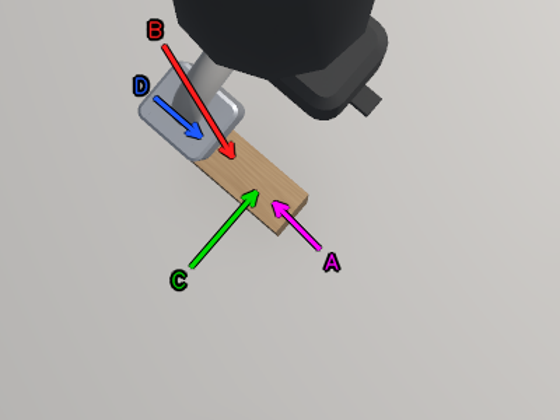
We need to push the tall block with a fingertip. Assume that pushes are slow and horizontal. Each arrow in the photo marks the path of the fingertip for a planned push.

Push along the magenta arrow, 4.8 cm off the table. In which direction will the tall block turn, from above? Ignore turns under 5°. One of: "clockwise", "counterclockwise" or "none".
none
